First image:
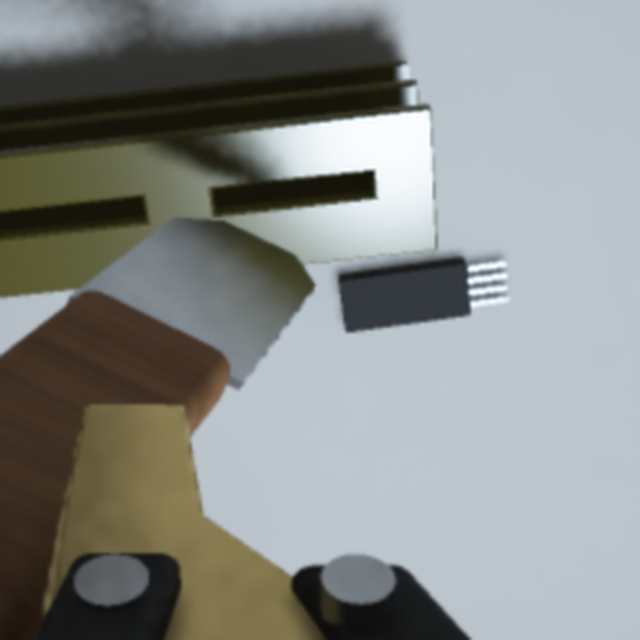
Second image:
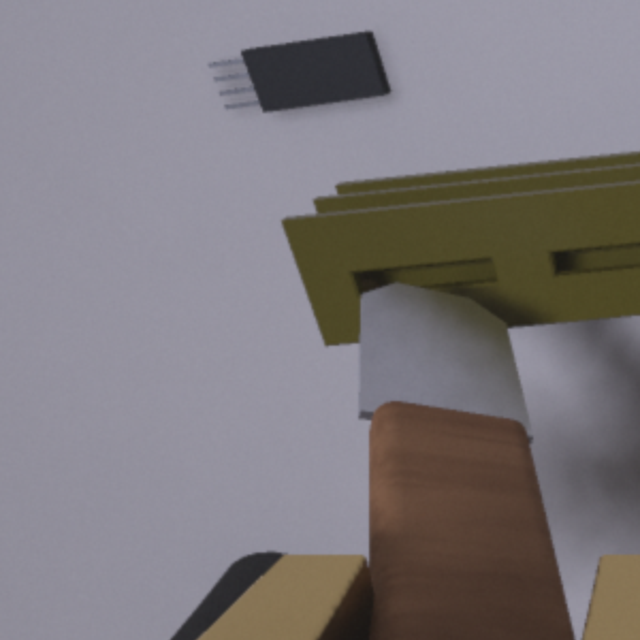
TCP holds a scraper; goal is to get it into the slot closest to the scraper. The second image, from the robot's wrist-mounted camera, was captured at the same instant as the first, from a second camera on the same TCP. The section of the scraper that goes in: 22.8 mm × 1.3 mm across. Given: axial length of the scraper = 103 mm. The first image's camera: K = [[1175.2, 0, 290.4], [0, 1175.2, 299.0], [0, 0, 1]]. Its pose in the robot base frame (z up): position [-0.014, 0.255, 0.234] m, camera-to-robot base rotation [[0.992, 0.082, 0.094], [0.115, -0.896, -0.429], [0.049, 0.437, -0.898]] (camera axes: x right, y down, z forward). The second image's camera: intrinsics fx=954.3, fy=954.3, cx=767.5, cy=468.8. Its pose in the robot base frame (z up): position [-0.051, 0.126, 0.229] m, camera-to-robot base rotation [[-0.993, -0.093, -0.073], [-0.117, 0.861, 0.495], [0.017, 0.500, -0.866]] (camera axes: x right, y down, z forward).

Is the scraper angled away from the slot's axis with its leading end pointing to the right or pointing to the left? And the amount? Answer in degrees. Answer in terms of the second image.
18 degrees left
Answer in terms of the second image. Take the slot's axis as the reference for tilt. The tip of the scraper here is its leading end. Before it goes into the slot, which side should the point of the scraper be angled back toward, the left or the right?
It should be angled back toward the right.
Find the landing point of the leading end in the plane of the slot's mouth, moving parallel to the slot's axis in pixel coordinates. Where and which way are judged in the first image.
(257,206)
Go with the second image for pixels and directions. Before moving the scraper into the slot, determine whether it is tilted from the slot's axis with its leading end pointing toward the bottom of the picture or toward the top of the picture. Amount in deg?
6 degrees up
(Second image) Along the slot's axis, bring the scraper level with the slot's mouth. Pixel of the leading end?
(454,266)
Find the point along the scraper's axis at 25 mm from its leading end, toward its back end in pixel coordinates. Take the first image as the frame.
(205,292)
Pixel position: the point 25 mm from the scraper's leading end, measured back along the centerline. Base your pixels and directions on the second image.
(441,362)
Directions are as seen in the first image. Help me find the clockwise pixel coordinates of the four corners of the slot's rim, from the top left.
(211,189), (373,171), (375,197), (214,215)
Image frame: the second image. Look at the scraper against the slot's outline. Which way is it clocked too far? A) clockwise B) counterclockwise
A
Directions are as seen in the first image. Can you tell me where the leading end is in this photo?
(259,239)
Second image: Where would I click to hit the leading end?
(433,292)
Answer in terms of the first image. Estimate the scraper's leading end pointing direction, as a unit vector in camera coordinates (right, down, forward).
[0.26, -0.32, 0.91]
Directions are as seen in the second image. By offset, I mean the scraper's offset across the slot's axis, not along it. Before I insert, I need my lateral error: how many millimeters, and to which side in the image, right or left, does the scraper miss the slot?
6 mm, right
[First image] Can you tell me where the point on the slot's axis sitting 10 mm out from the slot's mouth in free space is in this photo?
(297,216)
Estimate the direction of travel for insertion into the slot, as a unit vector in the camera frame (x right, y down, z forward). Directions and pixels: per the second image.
[-0.02, -0.50, 0.87]
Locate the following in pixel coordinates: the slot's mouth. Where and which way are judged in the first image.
(293,193)
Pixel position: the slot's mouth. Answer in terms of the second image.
(424,278)
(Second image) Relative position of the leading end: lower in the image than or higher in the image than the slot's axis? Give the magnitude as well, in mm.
2 mm higher
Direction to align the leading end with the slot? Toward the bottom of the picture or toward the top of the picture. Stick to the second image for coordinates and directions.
Down
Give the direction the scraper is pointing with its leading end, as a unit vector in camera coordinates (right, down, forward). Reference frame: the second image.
[-0.32, -0.56, 0.76]
